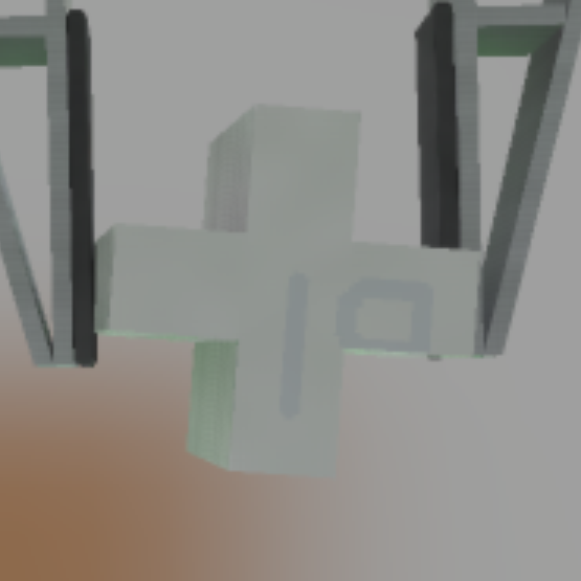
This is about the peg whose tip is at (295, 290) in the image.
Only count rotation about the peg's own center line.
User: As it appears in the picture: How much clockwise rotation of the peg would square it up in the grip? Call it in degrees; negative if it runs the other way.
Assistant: -5.6

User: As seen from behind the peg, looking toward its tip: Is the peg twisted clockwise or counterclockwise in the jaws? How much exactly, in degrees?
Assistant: 5.6° counterclockwise

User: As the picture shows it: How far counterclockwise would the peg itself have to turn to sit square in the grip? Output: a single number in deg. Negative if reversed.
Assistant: 5.6

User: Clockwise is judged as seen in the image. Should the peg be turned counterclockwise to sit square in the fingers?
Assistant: yes
